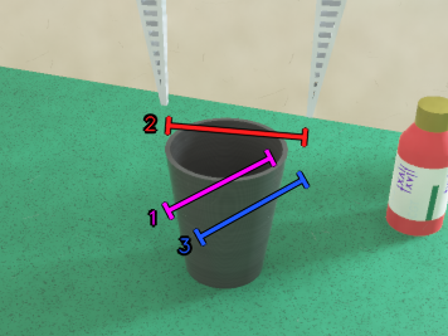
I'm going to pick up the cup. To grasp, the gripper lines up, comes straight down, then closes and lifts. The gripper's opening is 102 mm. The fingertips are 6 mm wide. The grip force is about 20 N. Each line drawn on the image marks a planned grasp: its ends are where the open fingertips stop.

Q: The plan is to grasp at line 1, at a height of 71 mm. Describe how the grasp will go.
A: It's held firmly, and lifts cleanly.
